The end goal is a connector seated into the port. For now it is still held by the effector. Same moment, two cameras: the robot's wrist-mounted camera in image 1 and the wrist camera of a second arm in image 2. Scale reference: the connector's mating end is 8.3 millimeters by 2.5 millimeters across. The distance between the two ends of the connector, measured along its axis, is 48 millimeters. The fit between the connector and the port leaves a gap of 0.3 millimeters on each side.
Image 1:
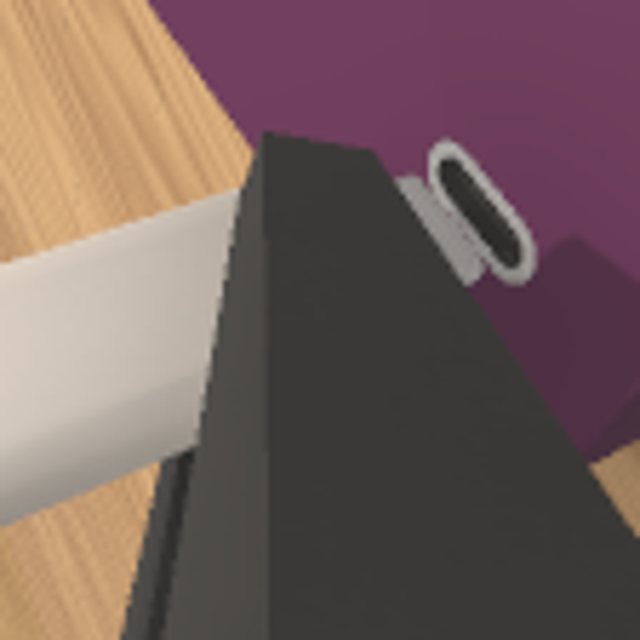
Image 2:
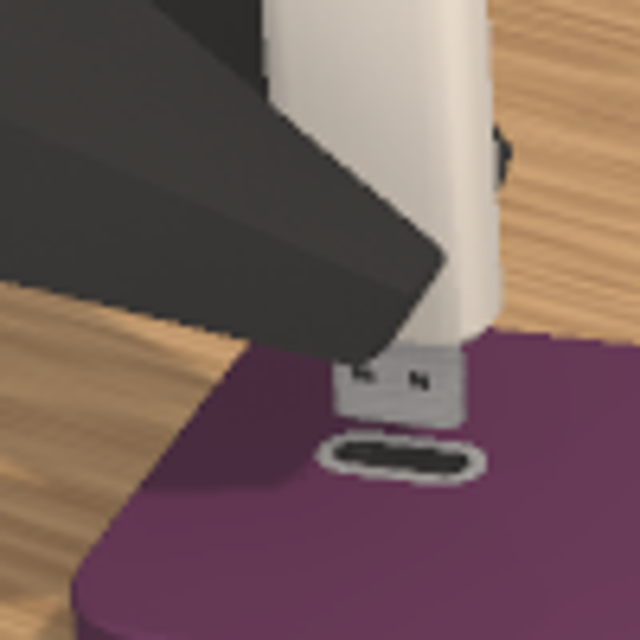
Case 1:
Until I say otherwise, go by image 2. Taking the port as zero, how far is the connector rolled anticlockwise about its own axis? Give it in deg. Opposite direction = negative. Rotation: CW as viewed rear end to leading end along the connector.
0.0

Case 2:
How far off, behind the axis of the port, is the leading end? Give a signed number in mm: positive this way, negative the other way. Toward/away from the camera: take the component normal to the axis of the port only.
0.3

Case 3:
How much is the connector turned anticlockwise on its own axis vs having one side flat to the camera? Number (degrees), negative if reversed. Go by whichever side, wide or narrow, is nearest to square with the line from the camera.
-21.6
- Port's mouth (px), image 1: (479, 211)
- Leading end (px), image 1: (444, 226)
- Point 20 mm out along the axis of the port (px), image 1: (217, 309)
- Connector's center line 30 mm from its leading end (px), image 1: (14, 387)
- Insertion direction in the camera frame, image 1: [0.84, -0.28, 0.46]
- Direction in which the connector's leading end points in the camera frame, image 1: [0.84, -0.28, 0.46]
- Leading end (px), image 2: (401, 415)
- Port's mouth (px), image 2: (402, 458)
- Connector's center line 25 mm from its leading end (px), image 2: (376, 39)
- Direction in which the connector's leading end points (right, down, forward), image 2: [0.07, 0.79, 0.61]
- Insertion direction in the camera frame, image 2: [0.07, 0.79, 0.61]
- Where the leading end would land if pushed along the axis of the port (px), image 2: (403, 456)
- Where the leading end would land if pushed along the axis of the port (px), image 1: (478, 214)
